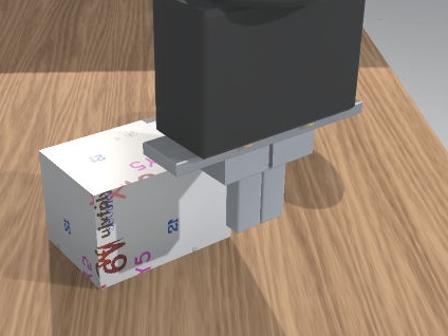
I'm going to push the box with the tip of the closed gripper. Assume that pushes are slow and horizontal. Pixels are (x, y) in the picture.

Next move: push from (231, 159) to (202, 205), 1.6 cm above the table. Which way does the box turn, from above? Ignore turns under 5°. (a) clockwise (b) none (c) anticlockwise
a

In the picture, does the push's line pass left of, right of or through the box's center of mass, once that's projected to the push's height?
Right of it

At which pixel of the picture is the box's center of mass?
(137, 194)

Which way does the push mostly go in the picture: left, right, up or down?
down
